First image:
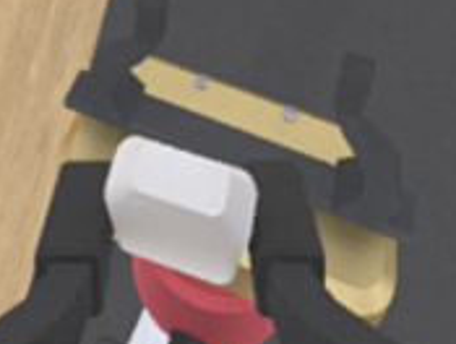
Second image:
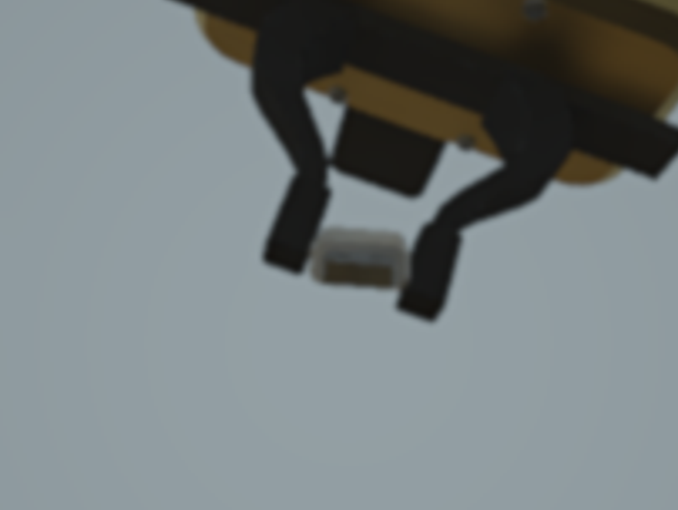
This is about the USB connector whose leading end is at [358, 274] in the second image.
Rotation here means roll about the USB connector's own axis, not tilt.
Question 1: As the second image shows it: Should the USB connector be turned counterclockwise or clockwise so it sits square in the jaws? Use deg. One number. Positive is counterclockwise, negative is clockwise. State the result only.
-16

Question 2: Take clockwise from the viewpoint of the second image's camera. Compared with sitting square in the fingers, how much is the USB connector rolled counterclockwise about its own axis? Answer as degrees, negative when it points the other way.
16

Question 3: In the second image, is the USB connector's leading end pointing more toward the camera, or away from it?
toward

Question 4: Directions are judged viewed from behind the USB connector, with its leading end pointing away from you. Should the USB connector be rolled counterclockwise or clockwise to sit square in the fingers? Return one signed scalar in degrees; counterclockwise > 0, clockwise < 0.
16
